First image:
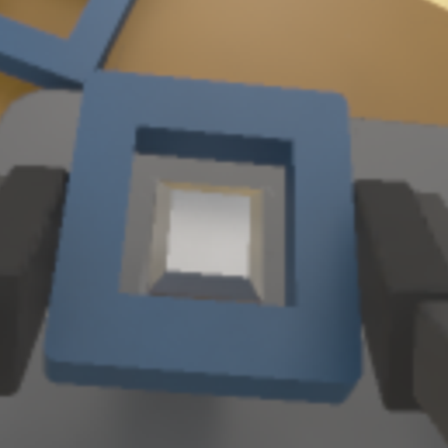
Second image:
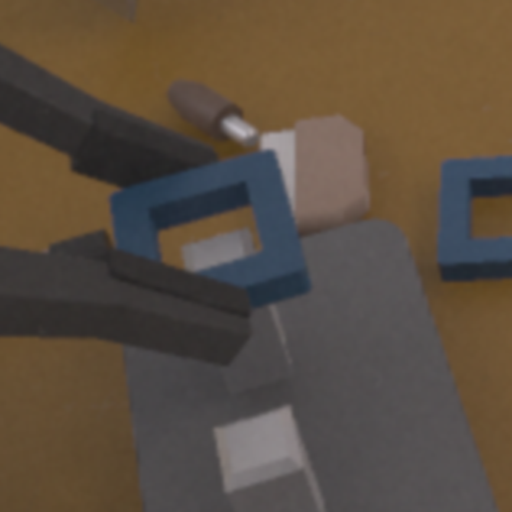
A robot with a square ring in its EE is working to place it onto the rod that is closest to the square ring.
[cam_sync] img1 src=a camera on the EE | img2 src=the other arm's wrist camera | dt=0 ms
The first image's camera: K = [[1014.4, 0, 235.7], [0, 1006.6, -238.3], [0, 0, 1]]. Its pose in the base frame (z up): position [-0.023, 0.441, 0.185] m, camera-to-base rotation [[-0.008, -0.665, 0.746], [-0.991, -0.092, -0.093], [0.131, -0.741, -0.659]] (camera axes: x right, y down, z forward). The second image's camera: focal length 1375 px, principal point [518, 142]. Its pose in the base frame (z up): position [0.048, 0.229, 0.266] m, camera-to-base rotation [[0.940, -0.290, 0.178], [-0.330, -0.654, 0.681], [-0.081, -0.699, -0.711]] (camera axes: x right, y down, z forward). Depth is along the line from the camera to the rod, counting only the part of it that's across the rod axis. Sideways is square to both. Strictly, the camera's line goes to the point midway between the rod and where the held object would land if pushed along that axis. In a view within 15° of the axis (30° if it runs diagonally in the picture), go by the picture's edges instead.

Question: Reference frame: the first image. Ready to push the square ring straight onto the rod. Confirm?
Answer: Yes. It's lined up and straight, so guide it straight on.
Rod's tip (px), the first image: [209, 232]
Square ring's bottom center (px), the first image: [205, 237]
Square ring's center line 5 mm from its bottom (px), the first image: [209, 220]
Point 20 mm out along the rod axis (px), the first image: [229, 157]
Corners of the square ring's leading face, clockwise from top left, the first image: [84, 97], [336, 121], [350, 406], [40, 383]
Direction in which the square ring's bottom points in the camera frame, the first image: [-0.13, 0.74, 0.66]
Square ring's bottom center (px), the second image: [213, 253]
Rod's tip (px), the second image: [218, 255]
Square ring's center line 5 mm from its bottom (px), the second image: [207, 237]
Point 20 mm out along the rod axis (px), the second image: [193, 189]
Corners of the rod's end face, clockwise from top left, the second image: [190, 244], [238, 230], [246, 266], [196, 280]
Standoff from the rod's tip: 0.3 mm
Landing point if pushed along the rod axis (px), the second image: [213, 254]
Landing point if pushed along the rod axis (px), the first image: [204, 238]
